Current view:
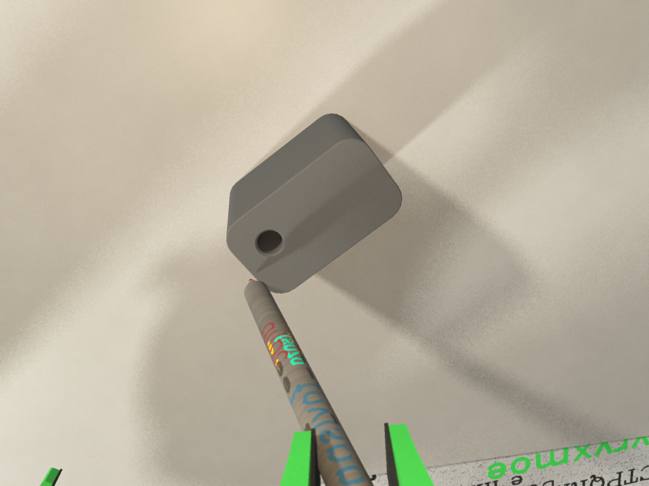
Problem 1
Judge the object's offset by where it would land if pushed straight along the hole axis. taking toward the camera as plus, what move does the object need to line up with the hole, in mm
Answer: +13 mm

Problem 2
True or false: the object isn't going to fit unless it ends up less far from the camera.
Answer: True

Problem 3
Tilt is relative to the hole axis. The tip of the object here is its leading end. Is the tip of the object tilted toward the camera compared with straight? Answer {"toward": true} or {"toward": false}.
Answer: {"toward": false}

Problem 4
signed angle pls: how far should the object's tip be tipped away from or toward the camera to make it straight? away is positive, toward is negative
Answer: -3°

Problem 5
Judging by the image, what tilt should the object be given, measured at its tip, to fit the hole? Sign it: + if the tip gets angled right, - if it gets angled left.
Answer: 10°

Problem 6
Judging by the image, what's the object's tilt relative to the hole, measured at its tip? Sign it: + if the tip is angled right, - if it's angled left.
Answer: -10°

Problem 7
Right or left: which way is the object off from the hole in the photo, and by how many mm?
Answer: Left, 8 mm
